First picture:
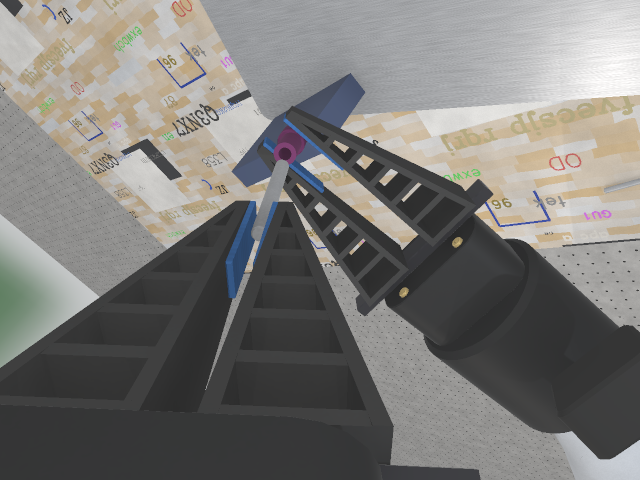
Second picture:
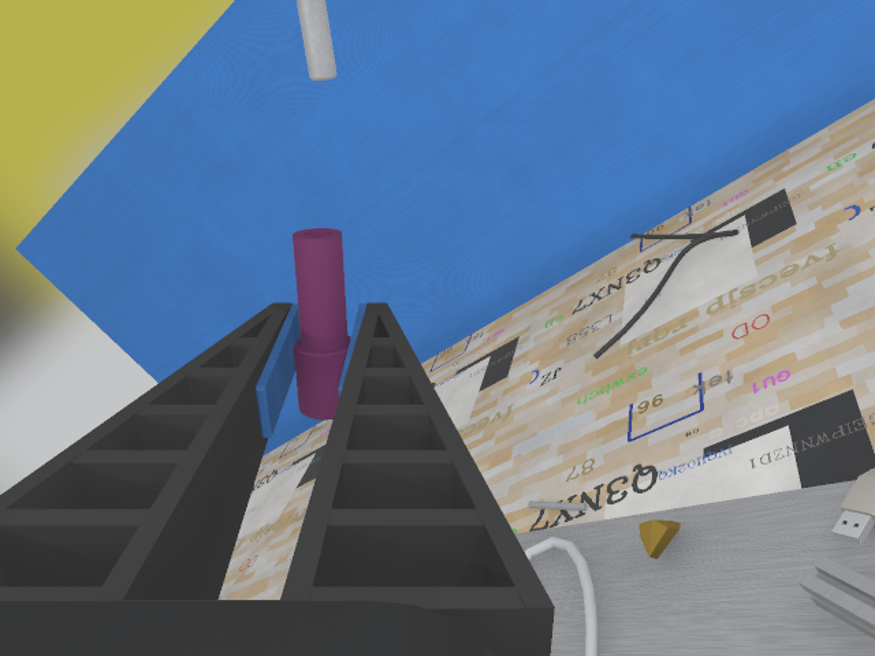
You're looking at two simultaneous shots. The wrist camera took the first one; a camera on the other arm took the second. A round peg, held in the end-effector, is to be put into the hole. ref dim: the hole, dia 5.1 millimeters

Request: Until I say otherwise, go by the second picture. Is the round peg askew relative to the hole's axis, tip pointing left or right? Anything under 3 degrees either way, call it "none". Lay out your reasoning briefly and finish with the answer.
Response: Tip at (323, 78)
10 mm back along its center line: (313, 15)
If it were straight, that would be at (319, 15)
The difference has a component of 6.5 px left
At about 6.09 px/mm, that's 6.5 / 6.09 = 1.1 mm
Its rear end leans asin(1.1 / 10) = 6° that way, so its tip points right
Answer: Right

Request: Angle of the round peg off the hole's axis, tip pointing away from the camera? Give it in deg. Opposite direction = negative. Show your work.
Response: If it were straight, the round peg would be seen about 88° from end-on
It's seen about 84° from end-on
Its rear end leans 88 - 84 = 4° towards the camera, so its tip points away from the camera
Answer: 4
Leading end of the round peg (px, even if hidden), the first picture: (282, 165)
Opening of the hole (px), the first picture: (284, 153)
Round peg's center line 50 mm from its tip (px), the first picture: (260, 232)
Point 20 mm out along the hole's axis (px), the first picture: (278, 165)
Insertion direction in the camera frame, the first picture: [0.05, -0.37, 0.93]
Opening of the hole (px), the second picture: (317, 233)
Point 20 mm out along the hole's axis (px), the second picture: (309, 122)
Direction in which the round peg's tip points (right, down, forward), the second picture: [0.10, 0.90, 0.43]
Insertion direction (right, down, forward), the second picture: [0.01, 0.93, 0.36]
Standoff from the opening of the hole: 27.2 mm
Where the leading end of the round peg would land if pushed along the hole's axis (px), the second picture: (333, 234)
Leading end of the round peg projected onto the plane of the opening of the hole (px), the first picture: (291, 149)
